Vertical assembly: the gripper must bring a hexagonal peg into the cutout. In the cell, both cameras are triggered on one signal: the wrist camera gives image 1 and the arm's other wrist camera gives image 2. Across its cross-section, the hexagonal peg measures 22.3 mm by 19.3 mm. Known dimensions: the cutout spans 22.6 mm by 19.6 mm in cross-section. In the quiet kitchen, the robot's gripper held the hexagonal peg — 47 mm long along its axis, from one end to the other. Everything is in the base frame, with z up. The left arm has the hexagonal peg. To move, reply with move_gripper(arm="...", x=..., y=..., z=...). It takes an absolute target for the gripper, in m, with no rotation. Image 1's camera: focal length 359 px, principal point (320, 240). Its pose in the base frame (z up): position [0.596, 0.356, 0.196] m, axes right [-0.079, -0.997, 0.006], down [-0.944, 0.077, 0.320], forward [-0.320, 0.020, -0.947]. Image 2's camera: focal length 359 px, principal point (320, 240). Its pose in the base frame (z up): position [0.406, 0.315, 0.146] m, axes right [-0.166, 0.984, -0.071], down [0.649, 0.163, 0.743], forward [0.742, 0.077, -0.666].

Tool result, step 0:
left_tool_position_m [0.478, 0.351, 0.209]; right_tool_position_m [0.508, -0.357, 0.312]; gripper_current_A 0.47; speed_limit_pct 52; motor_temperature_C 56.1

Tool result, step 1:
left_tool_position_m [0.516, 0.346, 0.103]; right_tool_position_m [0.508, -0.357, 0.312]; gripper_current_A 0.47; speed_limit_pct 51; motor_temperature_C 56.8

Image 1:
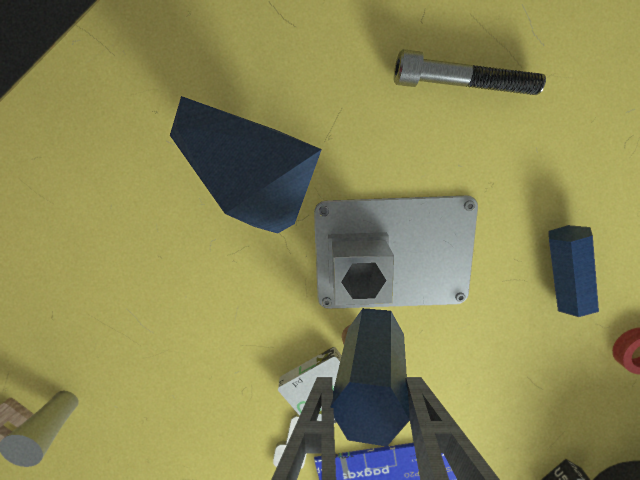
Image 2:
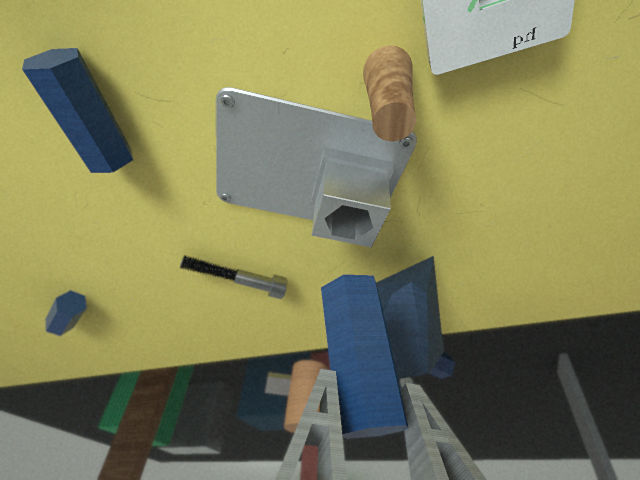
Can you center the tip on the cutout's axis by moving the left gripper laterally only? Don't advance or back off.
move_gripper(arm="left", x=0.520, y=0.346, z=0.103)
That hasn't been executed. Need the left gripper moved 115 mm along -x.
move_gripper(arm="left", x=0.401, y=0.346, z=0.103)
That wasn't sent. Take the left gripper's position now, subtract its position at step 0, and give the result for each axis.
[0.038, -0.005, -0.106]
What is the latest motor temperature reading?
56.8 C
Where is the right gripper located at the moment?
[0.508, -0.357, 0.312]
